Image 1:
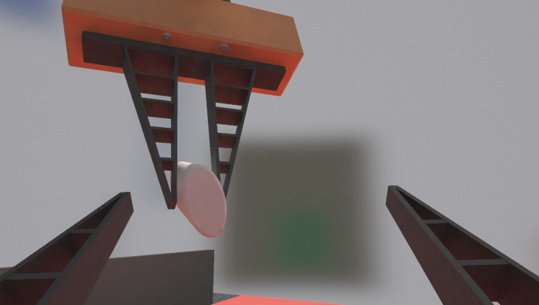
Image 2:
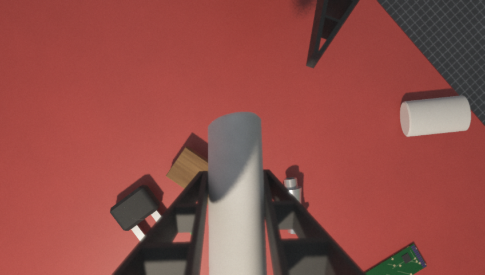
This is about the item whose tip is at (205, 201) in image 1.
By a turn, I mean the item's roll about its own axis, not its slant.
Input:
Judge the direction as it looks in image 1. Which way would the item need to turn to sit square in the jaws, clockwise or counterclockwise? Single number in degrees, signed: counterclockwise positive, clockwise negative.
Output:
-18
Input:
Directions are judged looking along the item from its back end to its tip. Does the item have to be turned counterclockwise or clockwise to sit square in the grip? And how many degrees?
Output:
Counterclockwise, 18°
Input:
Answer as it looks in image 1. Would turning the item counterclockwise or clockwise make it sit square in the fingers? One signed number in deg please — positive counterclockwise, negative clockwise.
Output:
-18
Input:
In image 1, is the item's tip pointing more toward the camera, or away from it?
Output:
Toward
